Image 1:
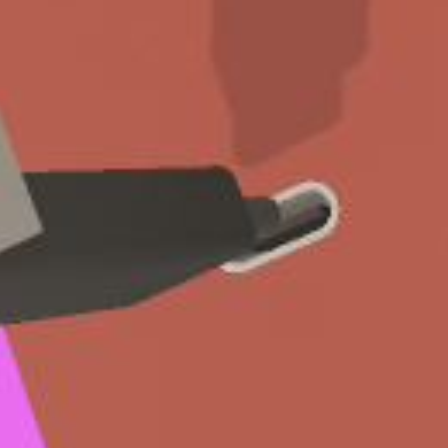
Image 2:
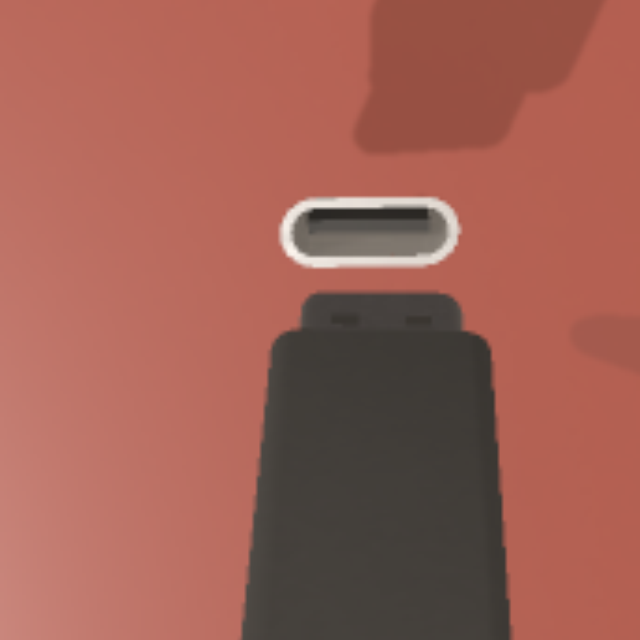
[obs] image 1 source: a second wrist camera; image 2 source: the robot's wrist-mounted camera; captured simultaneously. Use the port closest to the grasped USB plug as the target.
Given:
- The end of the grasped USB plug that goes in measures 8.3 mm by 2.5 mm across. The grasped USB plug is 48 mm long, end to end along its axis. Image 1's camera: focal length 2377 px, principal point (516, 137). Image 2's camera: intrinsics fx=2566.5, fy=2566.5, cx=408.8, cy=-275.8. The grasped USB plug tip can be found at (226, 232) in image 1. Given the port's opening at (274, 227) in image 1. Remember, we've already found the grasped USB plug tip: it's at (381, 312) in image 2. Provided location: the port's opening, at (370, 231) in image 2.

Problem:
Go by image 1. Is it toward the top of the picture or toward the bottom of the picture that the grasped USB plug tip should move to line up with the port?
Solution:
up
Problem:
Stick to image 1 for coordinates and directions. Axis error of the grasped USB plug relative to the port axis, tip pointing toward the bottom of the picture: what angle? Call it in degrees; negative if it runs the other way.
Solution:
-5
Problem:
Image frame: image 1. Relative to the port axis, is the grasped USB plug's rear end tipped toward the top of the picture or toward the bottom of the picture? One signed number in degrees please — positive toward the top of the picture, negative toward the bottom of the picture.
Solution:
-5
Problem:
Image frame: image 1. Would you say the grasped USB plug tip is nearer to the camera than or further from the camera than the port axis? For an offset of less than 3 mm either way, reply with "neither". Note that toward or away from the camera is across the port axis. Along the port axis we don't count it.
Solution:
neither
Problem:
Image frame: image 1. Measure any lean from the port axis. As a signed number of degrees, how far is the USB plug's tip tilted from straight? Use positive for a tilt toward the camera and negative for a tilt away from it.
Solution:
+2°
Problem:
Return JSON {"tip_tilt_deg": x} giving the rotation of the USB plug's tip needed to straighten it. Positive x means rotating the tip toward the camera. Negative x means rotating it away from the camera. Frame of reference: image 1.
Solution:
{"tip_tilt_deg": -2}
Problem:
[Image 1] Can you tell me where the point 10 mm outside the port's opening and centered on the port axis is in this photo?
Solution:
(215, 221)
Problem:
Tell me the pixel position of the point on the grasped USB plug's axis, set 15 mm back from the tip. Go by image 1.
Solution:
(114, 242)
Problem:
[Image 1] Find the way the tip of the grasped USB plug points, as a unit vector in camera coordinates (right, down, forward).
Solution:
[0.32, 0.00, 0.95]
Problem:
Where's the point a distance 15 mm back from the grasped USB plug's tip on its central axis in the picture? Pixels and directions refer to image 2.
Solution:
(379, 465)
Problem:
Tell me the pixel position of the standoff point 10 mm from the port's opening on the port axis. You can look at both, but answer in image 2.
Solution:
(382, 307)
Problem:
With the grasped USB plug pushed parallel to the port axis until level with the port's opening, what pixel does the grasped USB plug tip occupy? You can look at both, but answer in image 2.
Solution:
(370, 244)
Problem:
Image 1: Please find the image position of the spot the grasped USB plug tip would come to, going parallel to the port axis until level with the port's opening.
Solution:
(278, 237)
